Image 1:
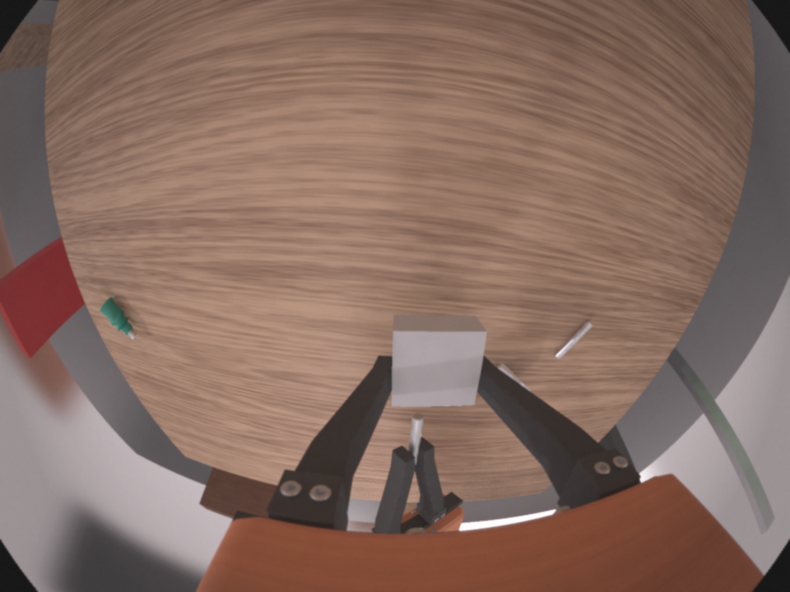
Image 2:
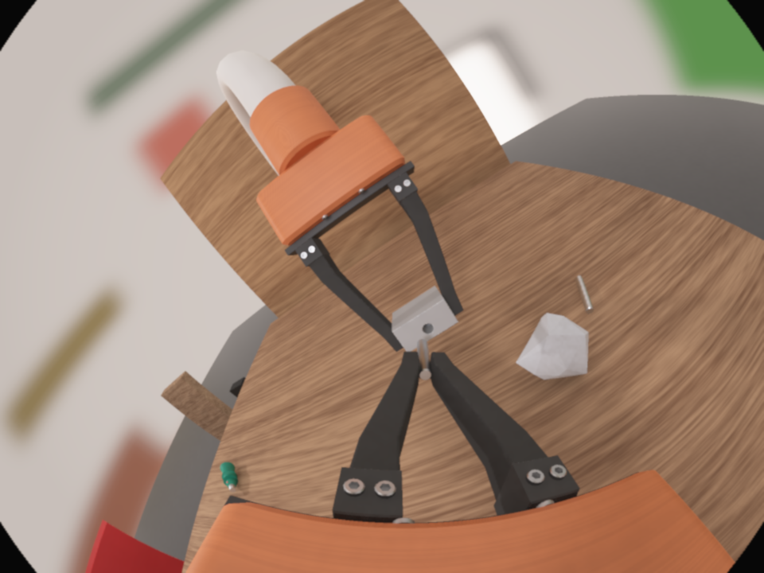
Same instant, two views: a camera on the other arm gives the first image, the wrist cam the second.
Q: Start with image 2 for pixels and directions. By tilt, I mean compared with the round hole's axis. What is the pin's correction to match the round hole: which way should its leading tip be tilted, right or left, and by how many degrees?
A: Left, 3 degrees
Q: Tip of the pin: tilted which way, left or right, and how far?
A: 3° to the right
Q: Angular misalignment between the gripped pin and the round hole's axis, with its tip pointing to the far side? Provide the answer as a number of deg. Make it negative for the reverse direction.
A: +1
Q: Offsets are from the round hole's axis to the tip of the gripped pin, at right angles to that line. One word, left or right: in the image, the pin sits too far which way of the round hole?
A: left
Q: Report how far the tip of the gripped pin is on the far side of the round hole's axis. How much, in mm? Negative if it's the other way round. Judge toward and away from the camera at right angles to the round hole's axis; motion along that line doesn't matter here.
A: +2.1
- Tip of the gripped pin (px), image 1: (418, 416)
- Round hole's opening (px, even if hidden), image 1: (432, 392)
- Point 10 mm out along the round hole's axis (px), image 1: (431, 405)
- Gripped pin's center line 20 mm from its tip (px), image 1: (415, 438)
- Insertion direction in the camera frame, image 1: [0.02, -0.96, -0.29]
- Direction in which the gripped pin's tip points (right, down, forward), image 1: [0.06, -0.96, -0.26]
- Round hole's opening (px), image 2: (428, 328)
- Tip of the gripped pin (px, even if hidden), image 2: (422, 343)
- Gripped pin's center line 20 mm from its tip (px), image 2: (423, 356)
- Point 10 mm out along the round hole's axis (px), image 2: (429, 333)
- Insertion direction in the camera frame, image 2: [0.04, -0.22, 0.98]
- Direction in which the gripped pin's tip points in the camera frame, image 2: [0.09, -0.21, 0.97]
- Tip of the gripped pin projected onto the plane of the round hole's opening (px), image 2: (419, 333)
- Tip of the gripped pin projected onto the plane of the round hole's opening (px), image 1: (420, 393)
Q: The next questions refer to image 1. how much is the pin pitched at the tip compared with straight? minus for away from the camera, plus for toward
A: -2°
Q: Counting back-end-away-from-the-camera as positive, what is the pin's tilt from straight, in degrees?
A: -2 degrees
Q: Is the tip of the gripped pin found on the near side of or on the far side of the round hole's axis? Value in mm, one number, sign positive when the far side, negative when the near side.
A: -1.2
